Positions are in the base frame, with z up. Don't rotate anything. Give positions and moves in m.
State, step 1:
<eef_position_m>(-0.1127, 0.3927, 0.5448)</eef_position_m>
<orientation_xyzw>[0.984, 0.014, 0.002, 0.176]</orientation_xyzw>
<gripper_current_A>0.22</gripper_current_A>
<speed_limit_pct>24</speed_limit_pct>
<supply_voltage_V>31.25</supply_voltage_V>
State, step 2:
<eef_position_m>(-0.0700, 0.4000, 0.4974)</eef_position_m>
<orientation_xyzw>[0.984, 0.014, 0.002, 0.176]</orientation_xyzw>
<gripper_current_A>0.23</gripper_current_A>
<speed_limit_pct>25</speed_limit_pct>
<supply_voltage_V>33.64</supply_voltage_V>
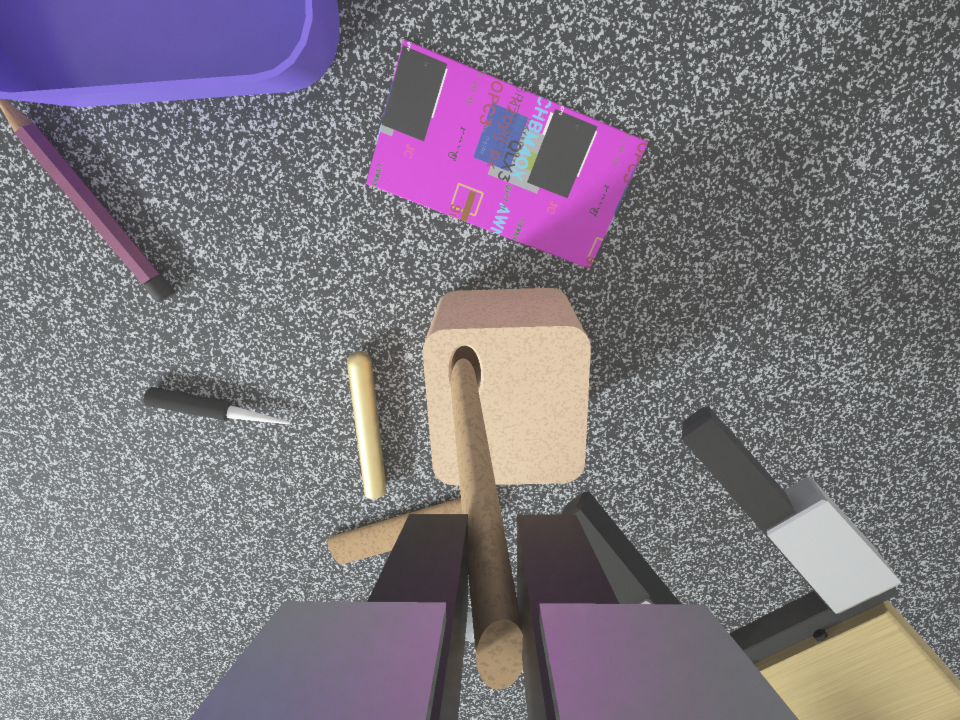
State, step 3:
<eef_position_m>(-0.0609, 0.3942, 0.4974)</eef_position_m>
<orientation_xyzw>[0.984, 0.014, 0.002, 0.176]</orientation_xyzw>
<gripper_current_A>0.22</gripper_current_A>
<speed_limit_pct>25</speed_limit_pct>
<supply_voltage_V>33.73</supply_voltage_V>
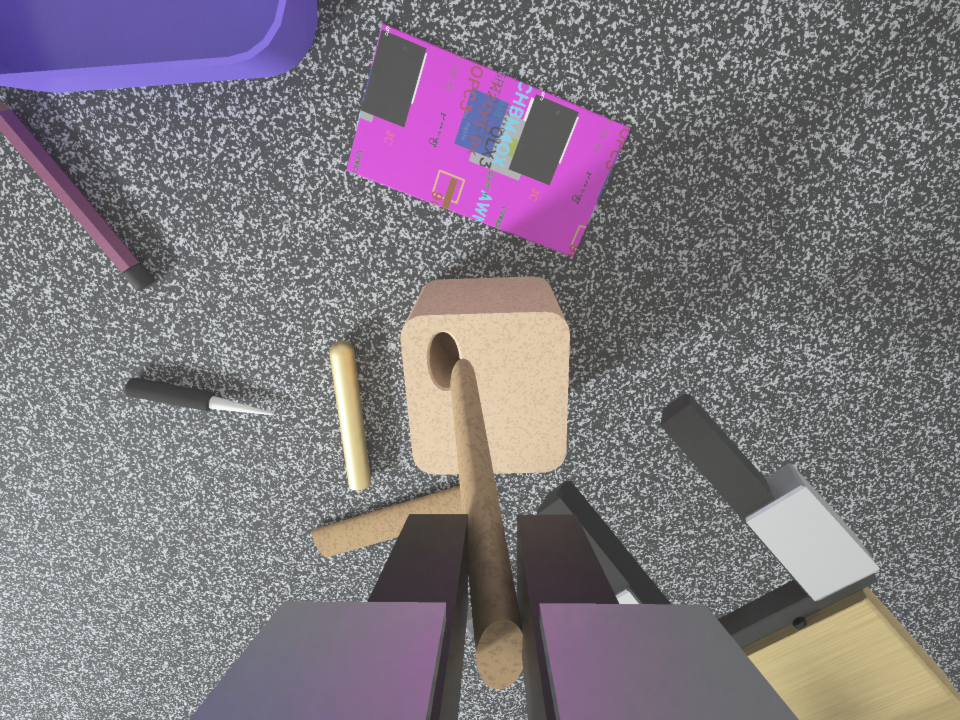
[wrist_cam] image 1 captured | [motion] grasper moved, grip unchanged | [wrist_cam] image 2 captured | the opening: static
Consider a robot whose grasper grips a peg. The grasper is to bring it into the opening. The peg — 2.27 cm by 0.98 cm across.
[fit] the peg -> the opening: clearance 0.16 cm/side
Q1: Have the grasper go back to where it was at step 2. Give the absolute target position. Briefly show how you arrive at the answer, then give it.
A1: Now at (-0.0609, 0.3942, 0.4974)
Move by (-0.0091, 0.0058, 0.0000)
x: -0.0609 - 0.0091 = -0.0700
y: 0.3942 + 0.0058 = 0.4000
z: 0.4974 + 0.0000 = 0.4974
=> (-0.0700, 0.4000, 0.4974)

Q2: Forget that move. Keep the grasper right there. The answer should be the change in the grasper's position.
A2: (0.0000, 0.0000, 0.0000)

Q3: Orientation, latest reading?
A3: [0.984, 0.014, 0.002, 0.176]
